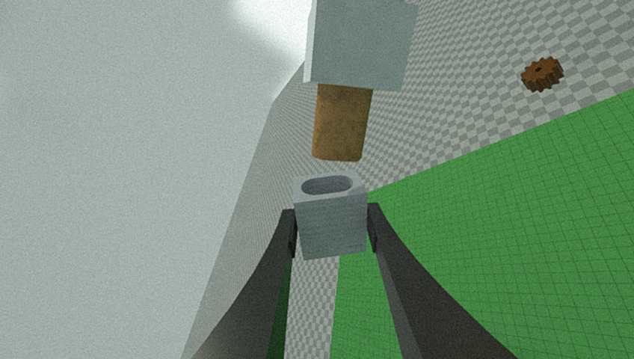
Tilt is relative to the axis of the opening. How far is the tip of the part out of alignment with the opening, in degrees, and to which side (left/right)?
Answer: 11 degrees, left

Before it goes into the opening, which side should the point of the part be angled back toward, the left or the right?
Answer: It should be angled back toward the right.

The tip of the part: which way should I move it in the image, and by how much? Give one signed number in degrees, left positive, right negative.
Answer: -11°

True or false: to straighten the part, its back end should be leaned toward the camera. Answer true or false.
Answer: true

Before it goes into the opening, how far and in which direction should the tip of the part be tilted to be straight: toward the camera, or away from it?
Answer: 10° away from the camera

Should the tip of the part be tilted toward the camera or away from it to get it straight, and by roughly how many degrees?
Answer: Away from the camera, 10°

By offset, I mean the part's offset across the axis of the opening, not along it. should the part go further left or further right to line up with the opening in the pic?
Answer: further left
